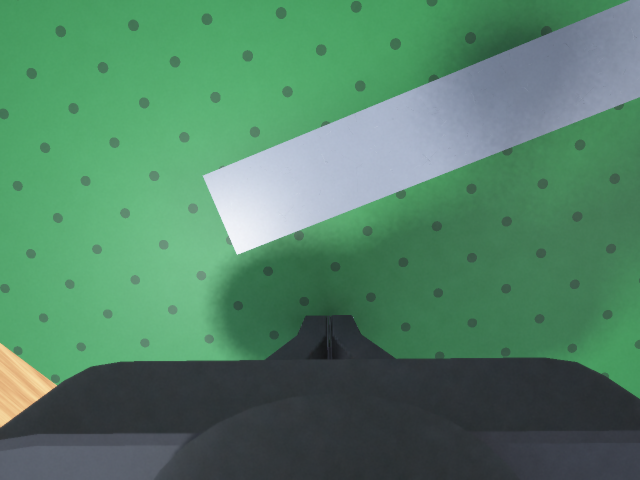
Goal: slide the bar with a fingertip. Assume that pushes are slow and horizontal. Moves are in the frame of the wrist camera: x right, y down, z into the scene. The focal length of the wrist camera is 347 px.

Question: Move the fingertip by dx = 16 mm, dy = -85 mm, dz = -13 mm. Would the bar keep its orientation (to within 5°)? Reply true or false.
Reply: false

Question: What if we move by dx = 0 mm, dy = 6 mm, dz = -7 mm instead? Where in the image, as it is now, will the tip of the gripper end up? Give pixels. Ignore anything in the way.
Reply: (329, 356)

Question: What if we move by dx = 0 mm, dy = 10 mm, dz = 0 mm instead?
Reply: (328, 359)
